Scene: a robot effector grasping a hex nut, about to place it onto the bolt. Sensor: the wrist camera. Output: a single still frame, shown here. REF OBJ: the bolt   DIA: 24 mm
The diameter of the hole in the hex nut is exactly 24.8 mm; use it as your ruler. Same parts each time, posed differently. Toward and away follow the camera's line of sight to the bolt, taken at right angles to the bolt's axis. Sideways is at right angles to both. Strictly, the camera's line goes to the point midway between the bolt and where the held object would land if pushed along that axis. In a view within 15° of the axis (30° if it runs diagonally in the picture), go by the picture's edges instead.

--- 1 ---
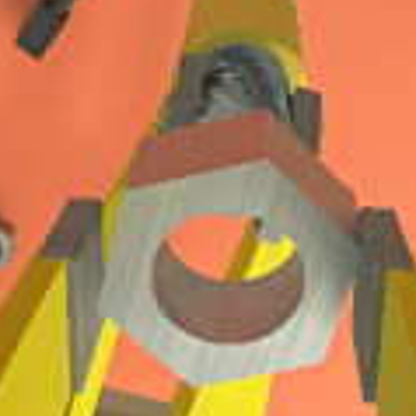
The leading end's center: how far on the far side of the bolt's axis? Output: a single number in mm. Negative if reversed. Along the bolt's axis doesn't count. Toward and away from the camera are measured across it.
0.0

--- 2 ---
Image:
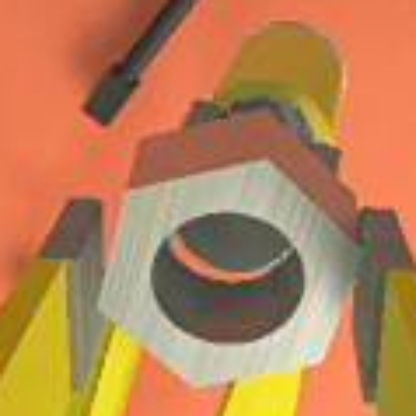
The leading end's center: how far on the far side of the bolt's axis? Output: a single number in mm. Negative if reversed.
-2.0

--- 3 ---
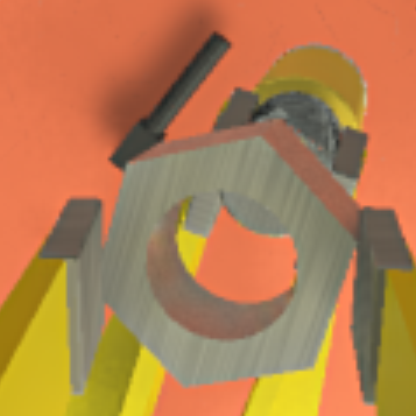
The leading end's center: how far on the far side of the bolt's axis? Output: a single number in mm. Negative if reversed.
3.4

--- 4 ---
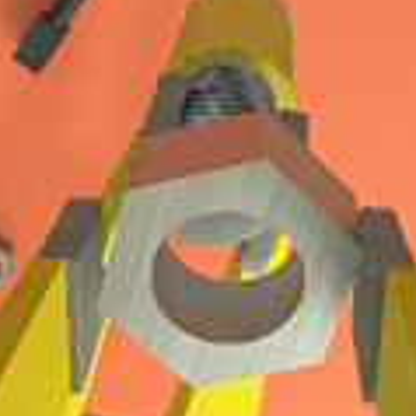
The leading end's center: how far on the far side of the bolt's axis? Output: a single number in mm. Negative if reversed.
0.2

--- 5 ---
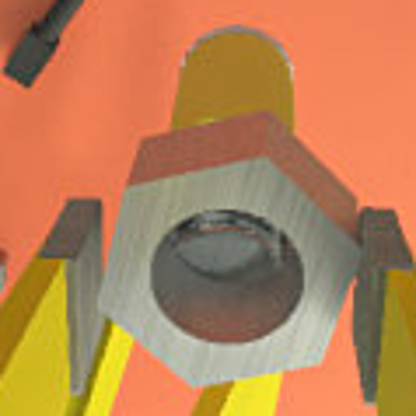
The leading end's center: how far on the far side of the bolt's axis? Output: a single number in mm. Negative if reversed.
-14.2

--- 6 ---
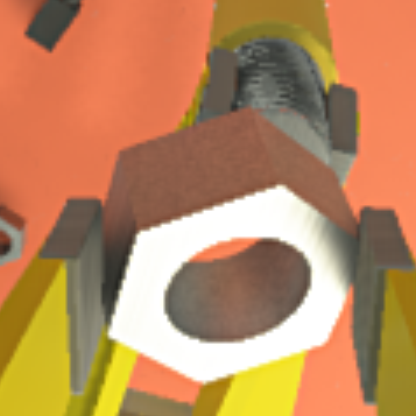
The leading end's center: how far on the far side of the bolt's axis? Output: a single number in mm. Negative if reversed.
0.5

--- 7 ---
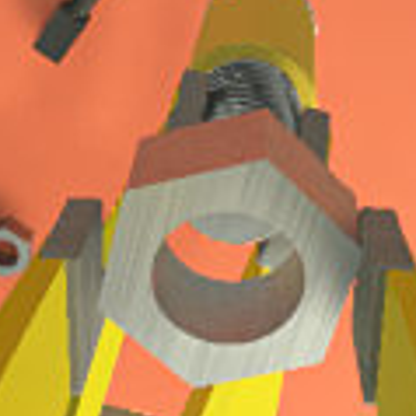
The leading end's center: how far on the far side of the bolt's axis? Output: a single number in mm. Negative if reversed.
0.0
